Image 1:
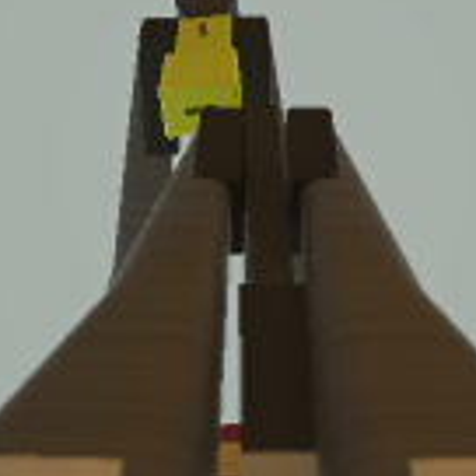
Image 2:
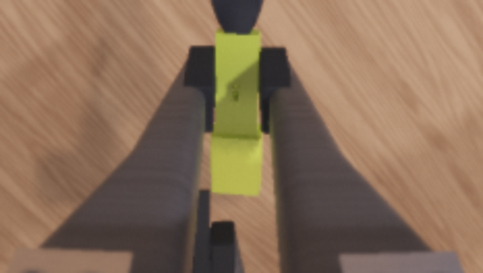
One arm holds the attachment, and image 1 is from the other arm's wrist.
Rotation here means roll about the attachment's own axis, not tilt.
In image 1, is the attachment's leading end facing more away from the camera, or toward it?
toward
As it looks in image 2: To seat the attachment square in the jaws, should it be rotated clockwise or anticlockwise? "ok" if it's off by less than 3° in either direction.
anticlockwise
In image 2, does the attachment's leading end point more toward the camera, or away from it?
away
